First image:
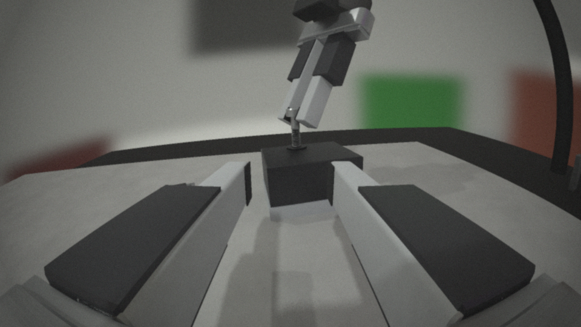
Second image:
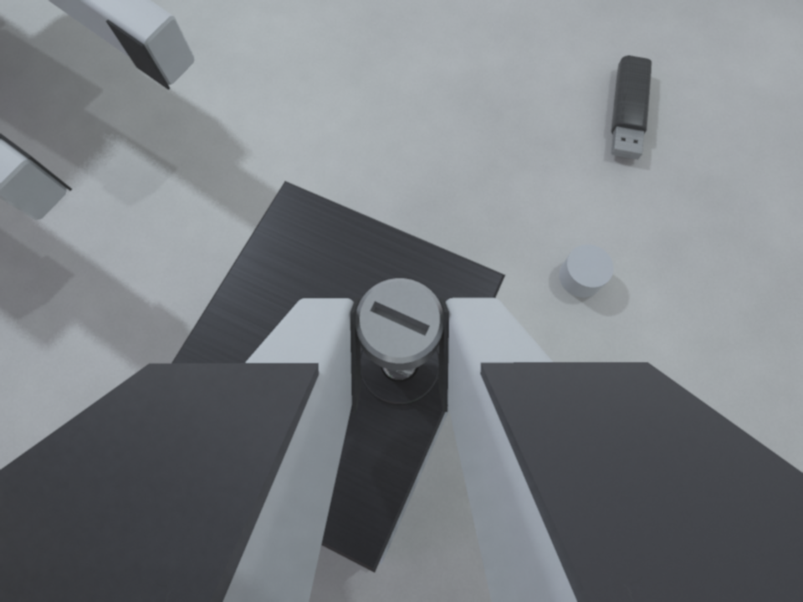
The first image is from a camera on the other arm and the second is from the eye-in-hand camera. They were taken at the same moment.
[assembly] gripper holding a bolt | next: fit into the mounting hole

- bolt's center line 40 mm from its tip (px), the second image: [399, 321]
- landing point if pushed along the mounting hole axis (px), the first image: [296, 146]
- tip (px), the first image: [296, 145]
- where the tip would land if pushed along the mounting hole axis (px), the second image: [399, 363]
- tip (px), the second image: [399, 362]
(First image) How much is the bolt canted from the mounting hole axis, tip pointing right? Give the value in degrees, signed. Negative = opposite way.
0
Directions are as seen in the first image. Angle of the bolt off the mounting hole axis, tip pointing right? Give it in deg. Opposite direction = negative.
0
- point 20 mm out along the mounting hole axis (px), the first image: [295, 128]
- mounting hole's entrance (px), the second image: [399, 363]
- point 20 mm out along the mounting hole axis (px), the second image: [399, 345]
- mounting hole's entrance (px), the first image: [296, 146]
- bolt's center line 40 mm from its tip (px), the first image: [294, 110]
